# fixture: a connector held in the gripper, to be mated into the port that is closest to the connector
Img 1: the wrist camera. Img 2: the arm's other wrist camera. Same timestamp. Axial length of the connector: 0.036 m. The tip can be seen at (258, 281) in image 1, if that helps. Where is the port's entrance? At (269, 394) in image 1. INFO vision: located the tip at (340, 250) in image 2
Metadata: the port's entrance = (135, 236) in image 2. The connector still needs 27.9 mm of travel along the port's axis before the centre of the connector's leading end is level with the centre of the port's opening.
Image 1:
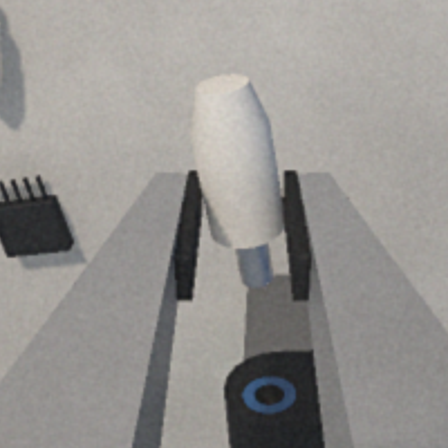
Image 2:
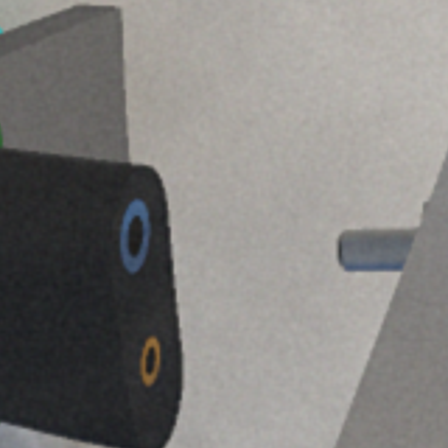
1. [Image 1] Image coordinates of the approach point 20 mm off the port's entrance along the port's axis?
(266, 316)

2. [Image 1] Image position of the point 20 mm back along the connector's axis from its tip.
(239, 178)

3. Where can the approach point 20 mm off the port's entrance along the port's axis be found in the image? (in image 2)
(279, 252)

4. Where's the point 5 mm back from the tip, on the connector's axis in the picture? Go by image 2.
(379, 250)

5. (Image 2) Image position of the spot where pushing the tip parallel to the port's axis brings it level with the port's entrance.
(134, 229)

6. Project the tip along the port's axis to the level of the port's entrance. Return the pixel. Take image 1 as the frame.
(263, 394)

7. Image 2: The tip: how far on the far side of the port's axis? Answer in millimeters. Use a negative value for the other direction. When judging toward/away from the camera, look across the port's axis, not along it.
-0.5
